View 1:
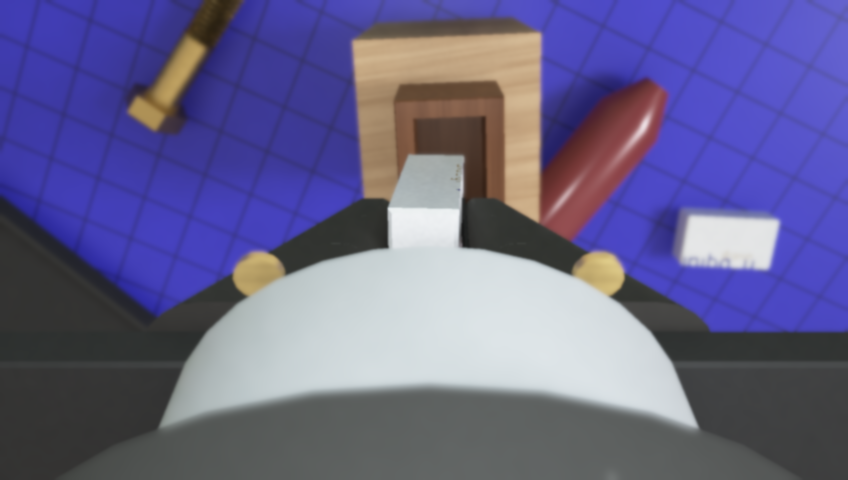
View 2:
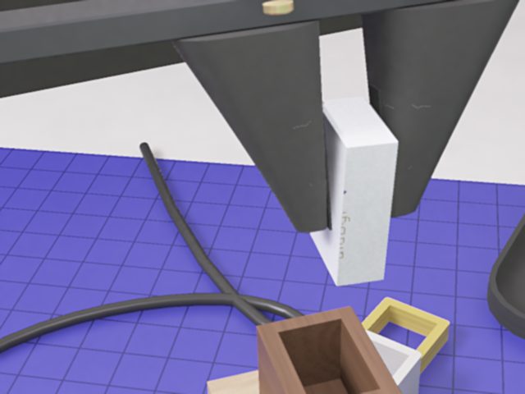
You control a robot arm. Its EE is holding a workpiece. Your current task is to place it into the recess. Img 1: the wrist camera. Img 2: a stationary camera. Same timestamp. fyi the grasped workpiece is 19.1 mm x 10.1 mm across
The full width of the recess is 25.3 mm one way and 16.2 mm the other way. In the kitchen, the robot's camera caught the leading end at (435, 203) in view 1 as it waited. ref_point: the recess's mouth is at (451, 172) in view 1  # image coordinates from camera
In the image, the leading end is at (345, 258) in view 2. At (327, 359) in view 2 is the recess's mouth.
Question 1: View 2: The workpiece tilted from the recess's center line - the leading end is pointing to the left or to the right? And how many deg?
3° left
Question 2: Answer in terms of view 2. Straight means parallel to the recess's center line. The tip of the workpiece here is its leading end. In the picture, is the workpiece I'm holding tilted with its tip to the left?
Yes
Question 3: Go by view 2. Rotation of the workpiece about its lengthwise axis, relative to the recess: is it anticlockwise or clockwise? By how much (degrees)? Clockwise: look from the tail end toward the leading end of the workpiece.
2° clockwise
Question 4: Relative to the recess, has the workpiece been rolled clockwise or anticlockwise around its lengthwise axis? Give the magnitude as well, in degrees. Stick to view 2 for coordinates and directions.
2° clockwise
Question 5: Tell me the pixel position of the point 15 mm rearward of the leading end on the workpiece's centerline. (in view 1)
(431, 230)
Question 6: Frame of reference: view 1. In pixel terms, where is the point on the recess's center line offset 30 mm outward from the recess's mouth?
(453, 213)
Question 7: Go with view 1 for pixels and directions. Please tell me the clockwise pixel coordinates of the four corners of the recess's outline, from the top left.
(413, 118), (485, 115), (487, 223), (418, 225)
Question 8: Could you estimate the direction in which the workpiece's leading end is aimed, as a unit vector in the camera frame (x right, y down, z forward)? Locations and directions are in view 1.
[0.07, -0.34, 0.94]
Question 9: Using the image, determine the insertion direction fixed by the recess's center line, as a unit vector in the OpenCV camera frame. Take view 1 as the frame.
[0.02, -0.34, 0.94]
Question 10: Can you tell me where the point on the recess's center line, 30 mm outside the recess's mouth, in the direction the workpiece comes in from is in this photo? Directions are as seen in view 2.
(328, 254)
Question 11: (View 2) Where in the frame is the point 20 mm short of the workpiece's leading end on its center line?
(351, 177)
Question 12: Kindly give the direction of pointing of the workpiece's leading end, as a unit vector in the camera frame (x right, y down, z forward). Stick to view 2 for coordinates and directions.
[-0.02, 0.85, 0.53]
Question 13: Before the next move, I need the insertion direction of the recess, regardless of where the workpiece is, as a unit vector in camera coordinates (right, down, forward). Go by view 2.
[0.03, 0.84, 0.54]
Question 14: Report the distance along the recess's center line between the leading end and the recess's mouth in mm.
29.7 mm
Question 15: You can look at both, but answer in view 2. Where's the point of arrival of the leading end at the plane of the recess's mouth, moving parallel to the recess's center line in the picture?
(343, 361)
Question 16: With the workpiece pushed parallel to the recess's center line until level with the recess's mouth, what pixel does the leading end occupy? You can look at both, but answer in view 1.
(436, 164)
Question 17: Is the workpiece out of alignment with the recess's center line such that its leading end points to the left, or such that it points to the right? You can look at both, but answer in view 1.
right
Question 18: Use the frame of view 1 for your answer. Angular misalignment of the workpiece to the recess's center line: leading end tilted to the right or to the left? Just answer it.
right
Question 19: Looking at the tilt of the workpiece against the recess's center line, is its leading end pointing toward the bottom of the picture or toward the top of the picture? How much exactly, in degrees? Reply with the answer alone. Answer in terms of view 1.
0°
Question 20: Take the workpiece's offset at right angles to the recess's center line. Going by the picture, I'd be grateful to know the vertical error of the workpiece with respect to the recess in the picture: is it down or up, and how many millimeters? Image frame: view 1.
Up, 1.7 mm
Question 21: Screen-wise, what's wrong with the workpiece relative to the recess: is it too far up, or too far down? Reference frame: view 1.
It's too far up on the screen.
